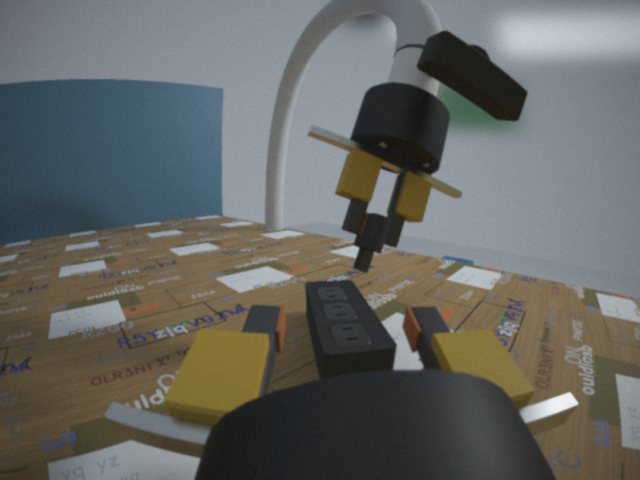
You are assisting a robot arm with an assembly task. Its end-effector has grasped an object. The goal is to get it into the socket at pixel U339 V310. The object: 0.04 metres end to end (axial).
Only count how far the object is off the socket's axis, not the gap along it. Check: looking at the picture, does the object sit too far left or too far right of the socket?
Too far right
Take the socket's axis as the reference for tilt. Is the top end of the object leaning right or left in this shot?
Right.
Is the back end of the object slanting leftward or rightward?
It slants rightward.
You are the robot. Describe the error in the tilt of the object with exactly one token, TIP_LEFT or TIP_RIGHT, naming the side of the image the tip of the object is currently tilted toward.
TIP_LEFT
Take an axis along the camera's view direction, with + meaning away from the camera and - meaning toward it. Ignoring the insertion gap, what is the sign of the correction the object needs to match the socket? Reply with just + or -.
-
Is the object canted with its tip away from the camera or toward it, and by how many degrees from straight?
Tip toward the camera, 15°
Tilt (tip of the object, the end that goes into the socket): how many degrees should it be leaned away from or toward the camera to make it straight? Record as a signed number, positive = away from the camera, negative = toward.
15°
